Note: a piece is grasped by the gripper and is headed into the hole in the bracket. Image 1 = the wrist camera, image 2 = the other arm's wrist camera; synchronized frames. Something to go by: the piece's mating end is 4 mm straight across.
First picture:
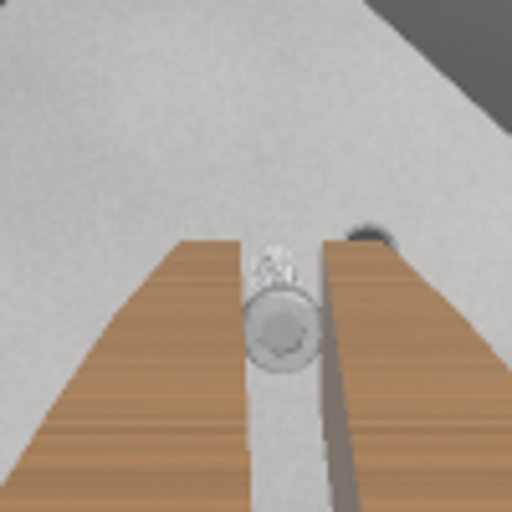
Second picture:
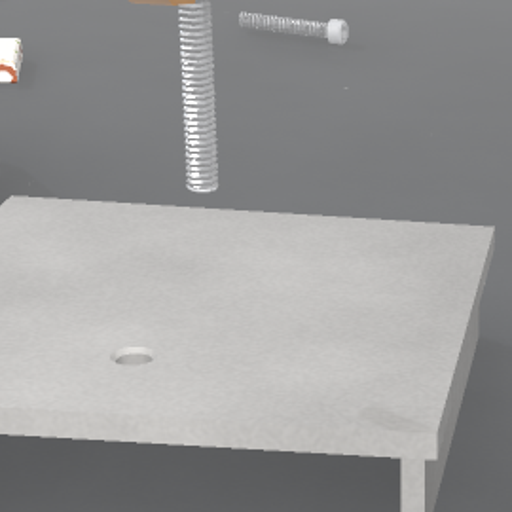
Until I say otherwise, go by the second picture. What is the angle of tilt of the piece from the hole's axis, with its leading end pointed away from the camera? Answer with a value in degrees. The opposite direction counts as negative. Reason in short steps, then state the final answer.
If it were straight, the piece would be seen about 72° from end-on
It's seen about 70° from end-on
Its tail end leans 72 - 70 = 2° toward the camera, so its leading end points away from the camera
Final answer: 2

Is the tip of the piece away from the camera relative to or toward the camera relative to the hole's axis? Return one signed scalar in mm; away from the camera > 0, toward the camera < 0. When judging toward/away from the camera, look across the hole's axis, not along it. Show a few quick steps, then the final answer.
The second picture: leading end at (202, 187), hole at (133, 355)
The first picture: leading end at (273, 267), hole at (367, 253)
Let g be the gap along the axis, d the offset away from the second picture's camera, and s the offset to the right in the second picture
s ≈ 10.3 mm
In the second picture it looks 20.8 mm out along the axis: 0.92 g + 0.4 d - 0.01 s = 20.8
In the first picture it looks -8.1 mm across the axis (right is positive): -0.73 d - 0.69 s = -8.1
Solving: g = 22.1 mm, d = 1.4 mm
Final answer: 1.4

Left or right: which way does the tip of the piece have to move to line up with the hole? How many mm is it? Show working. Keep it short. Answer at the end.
Leading end at (202, 187), hole at (133, 355)
Gap along the axis ≈ 22.1 mm
Pushed straight in, it lands at (213, 347)
Its miss has a component of 80.5 px right
Scale that way ≈ 7.85 px/mm
Offset = 80.5 / 7.85 = 10.3 mm
Final answer: 10.3 mm left
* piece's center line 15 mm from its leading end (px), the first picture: (277, 299)
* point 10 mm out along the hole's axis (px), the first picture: (375, 275)
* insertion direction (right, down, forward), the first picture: [0.00, -0.15, 0.99]
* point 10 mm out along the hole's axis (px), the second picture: (127, 284)
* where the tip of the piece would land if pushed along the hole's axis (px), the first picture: (265, 220)

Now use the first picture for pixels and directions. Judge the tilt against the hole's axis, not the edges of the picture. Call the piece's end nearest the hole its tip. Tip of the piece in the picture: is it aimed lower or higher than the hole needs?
lower

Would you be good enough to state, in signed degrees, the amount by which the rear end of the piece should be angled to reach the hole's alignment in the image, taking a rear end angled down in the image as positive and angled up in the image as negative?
+2°
